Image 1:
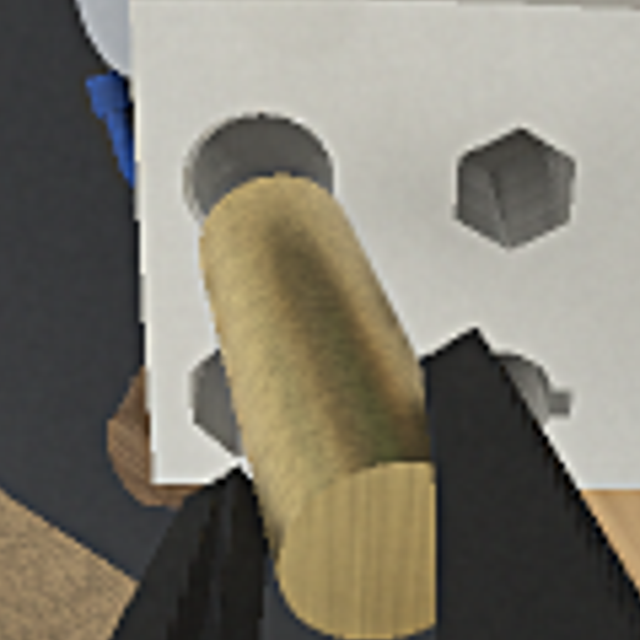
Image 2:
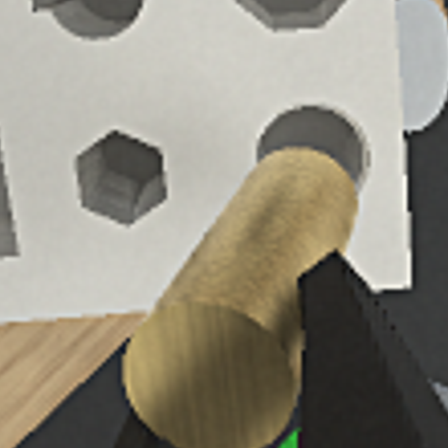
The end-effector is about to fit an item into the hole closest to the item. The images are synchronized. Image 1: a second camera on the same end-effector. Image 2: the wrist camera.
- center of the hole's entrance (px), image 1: [262, 184]
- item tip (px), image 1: [275, 247]
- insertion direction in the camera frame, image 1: [0.00, -0.48, 0.87]
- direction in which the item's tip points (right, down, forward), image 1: [-0.20, -0.47, 0.86]
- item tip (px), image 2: [299, 204]
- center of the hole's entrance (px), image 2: [310, 160]
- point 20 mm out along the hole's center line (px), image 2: [315, 188]
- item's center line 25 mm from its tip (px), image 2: [272, 256]
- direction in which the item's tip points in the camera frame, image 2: [0.21, -0.36, 0.91]
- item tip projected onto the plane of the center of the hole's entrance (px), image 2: [295, 168]
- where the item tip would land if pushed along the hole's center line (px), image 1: [282, 175]
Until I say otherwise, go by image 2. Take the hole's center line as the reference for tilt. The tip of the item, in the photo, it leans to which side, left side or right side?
right
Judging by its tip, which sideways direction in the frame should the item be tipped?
Left
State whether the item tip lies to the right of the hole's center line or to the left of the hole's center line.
left
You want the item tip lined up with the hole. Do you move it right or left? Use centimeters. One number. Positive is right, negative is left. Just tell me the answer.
0.29
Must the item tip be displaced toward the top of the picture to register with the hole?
yes
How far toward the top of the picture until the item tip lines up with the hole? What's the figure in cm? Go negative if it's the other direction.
0.17
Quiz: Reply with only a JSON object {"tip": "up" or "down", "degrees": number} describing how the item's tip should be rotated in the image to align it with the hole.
{"tip": "down", "degrees": 2}
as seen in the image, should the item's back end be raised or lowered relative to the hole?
it should be raised.
